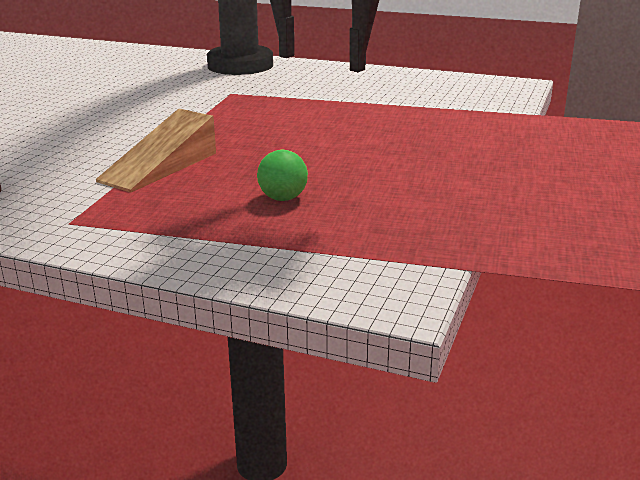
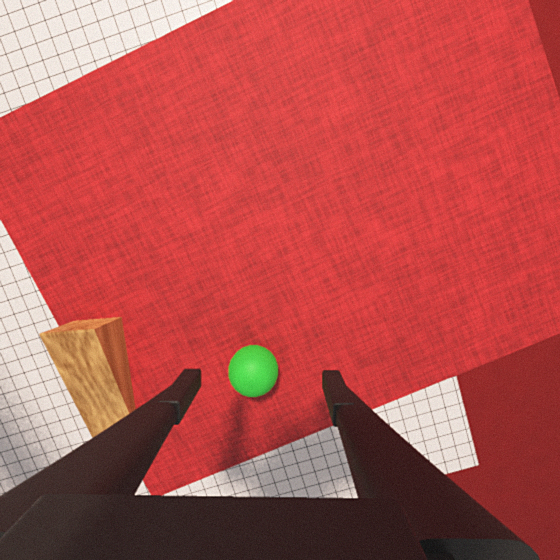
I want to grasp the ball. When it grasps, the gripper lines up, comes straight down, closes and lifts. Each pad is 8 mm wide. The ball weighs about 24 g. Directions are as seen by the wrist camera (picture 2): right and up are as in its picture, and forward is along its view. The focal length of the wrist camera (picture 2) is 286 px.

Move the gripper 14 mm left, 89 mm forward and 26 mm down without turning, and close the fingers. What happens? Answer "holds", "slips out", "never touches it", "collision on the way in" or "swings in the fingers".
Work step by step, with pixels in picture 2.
Open fingertips: [214, 372] and [290, 372]
Their height above the table: 26 mm
Way in: clear.
The fingers overlap it by 17 mm from their tips.
Width at the pads: 40 mm
Once gripped, the pads press on it about 10° from head-on.
Weight: about 24 g
Center of mass: [253, 370], 1 mm horizontally from the middle of where it's gripped
The pads can hold that.
Answer: holds

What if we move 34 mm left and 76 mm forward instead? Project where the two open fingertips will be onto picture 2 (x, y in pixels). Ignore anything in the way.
[185, 345] and [265, 346]

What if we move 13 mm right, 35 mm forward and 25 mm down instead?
[236, 397] and [334, 399]
